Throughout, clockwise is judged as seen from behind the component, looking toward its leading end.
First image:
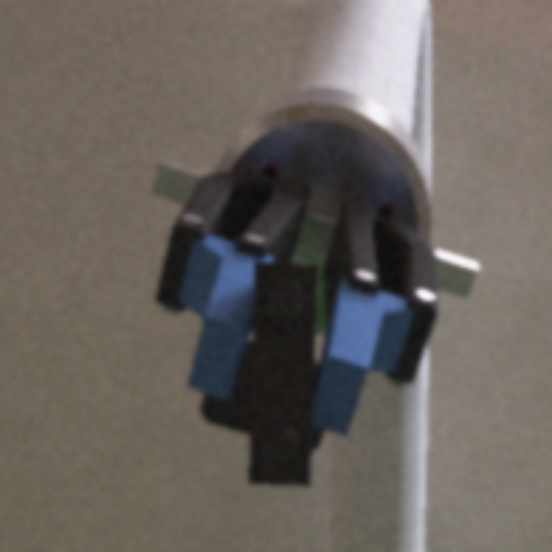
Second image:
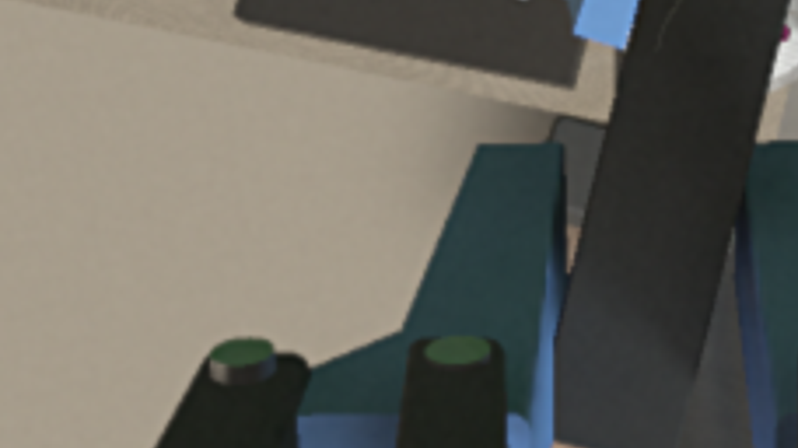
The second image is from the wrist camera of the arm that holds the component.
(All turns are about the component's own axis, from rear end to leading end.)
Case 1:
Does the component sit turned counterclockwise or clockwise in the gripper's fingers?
Clockwise
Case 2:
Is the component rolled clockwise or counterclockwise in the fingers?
Clockwise
